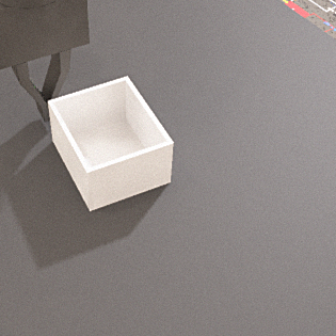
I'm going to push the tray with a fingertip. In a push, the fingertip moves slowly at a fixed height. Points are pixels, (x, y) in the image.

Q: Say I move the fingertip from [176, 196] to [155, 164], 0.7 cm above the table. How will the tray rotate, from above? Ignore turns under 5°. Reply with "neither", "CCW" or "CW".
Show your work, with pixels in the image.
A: In the image, it goes mostly up.
The center of mass is at [109, 145]. Projected to the push's height, it's at [109, 156].
The push's line passes right of the center of mass.
Pushing up, right of the center of mass, turns it counterclockwise.
Answer: CCW
